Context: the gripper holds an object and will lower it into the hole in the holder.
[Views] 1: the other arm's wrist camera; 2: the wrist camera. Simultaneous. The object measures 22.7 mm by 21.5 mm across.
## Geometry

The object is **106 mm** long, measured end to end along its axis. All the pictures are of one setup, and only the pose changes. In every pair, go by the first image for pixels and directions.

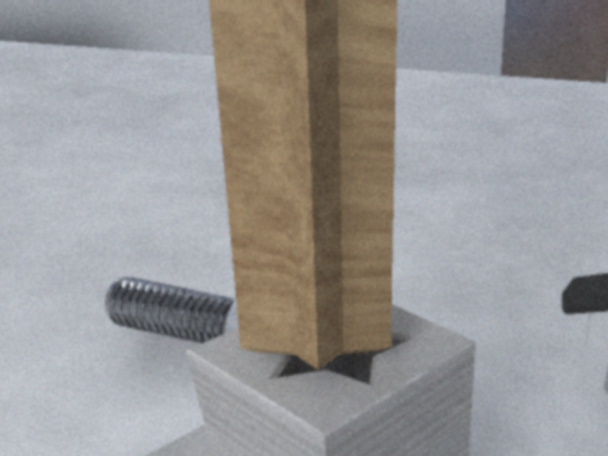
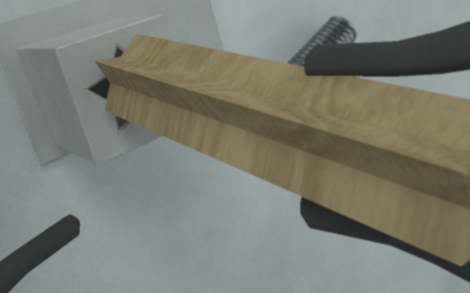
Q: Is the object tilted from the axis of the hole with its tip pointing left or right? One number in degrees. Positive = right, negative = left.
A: -3.8
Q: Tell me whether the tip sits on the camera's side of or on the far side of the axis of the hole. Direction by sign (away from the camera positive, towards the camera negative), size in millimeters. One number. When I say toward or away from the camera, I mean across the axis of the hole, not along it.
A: -2.4
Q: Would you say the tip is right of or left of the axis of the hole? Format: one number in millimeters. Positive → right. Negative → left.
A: -2.8
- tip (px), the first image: [318, 344]
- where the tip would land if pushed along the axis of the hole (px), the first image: [319, 353]

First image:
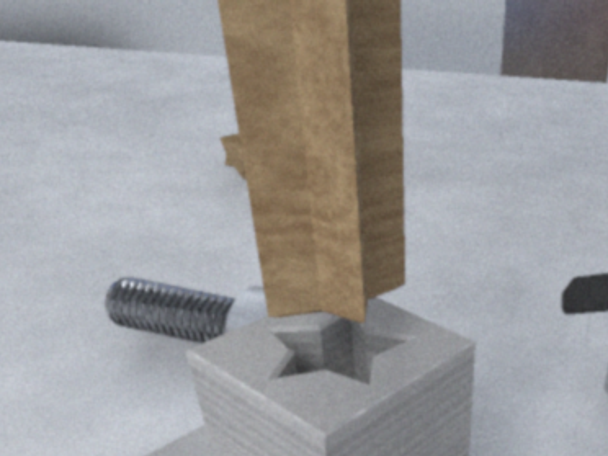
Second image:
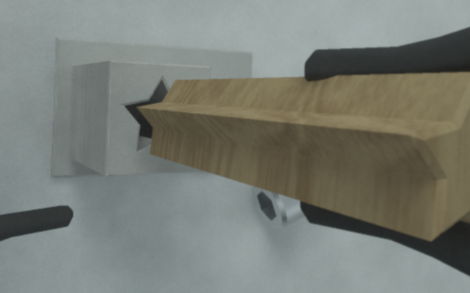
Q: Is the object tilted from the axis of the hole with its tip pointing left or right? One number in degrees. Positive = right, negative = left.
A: 0.0
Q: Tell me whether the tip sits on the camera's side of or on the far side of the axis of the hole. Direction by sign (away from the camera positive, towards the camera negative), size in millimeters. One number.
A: 0.0
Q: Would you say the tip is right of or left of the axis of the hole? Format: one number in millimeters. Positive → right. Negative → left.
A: 0.0
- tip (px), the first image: [331, 294]
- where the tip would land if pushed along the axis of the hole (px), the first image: [336, 344]
